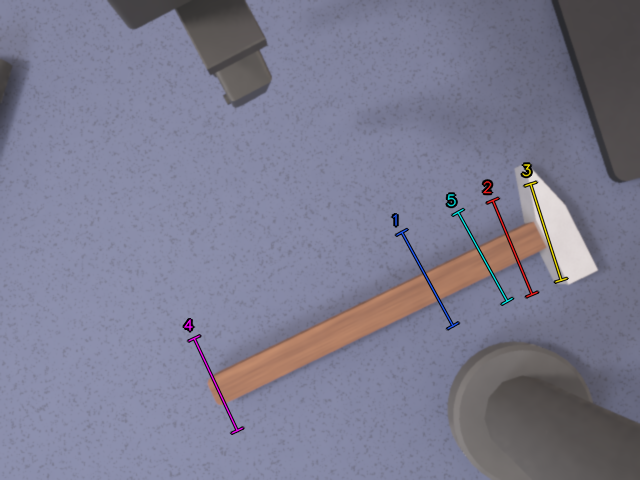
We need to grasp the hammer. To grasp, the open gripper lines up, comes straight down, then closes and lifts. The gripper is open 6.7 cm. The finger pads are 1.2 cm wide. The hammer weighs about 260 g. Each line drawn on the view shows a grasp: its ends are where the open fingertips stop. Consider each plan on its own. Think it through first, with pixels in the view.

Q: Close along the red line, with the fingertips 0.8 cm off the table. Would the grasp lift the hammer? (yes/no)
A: Open fingertips: (492, 200) and (532, 294)
Way in: clear.
The fingers overlap it by 0.8 cm from their tips.
Width at the pads: 1.9 cm
Once gripped, the pads press on it head-on.
Weight: about 260 g
Center of mass: (524, 244), 0.8 cm horizontally from the middle of where it's gripped
The pads can hold that.
Answer: yes

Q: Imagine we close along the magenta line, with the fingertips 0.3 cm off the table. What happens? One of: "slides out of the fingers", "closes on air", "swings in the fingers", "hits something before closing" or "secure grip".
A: Open fingertips: (194, 338) and (237, 430)
Way in: clear.
The fingers overlap it by 1.2 cm from their tips.
Width at the pads: 1.8 cm
Once gripped, the pads press on it head-on.
Weight: about 260 g
Center of mass: (524, 244), 22.3 cm horizontally from the middle of where it's gripped
That's more twist than the pads can resist.
Answer: swings in the fingers

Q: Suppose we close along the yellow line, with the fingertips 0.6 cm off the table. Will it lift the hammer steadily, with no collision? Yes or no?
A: Open fingertips: (530, 184) and (561, 280)
Way in: a finger hits the hammer at (580, 278).
Answer: No

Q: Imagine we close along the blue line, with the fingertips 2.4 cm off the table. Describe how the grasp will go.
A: Open fingertips: (401, 232) and (452, 325)
Way in: clear.
Between the pads: nothing. They close 0.8 cm short of it.
Answer: The fingers miss it, and close on air.
